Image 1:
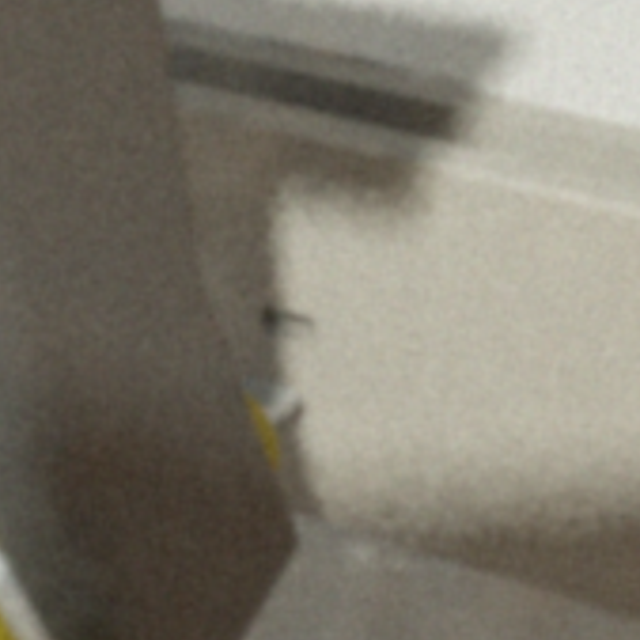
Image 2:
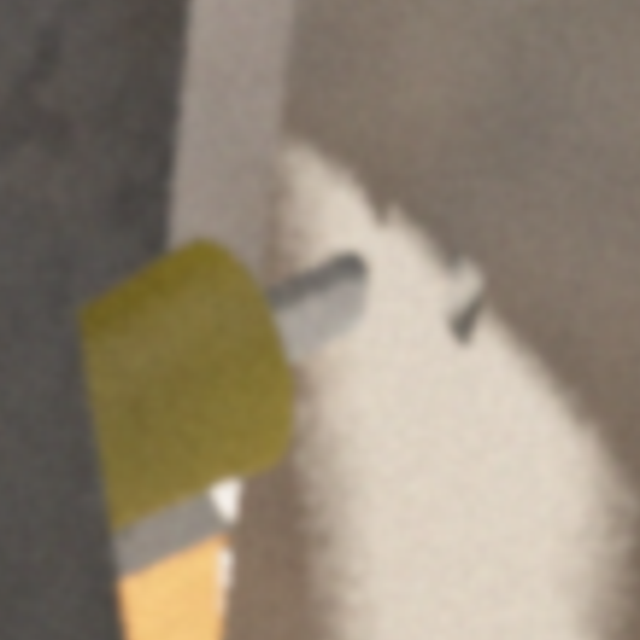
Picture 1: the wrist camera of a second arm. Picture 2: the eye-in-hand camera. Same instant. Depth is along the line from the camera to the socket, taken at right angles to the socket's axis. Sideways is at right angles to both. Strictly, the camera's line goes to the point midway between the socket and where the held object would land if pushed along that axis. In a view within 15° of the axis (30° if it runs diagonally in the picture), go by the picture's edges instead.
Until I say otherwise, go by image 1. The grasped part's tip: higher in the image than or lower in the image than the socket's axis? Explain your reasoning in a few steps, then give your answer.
Tip at (272, 393), socket at (289, 325)
Gap along the axis ≈ 4.4 mm
Pushed straight in, it lands at (301, 366)
Its miss has a component of 39.4 px toward the bottom of the picture
Scale that way ≈ 12.13 px/mm
Offset = 39.4 / 12.13 = 3.2 mm
So: lower

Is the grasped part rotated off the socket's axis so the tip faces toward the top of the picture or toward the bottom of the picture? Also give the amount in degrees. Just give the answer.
down, 6 degrees

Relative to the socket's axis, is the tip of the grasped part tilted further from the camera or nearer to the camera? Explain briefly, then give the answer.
If it were straight, the grasped part would be seen about 46° from end-on
It's seen about 38° from end-on
Its rear end leans 46 - 38 = 8° nearer to the camera, so its tip points further from the camera
So: further
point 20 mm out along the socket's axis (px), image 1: (141, 449)
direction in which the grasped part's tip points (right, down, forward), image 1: [0.38, -0.20, 0.90]
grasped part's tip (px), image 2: (356, 287)
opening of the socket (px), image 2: (461, 299)
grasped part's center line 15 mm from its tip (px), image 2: (152, 390)
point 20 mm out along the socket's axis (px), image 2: (149, 390)
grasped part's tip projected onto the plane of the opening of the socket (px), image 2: (419, 269)

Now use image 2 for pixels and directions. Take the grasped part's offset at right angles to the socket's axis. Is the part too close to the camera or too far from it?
Too far

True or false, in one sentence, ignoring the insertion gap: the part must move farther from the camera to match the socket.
False, it must not move farther from the camera.

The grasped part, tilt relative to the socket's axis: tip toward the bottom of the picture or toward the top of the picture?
up

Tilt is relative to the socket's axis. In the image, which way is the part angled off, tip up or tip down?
Tip up
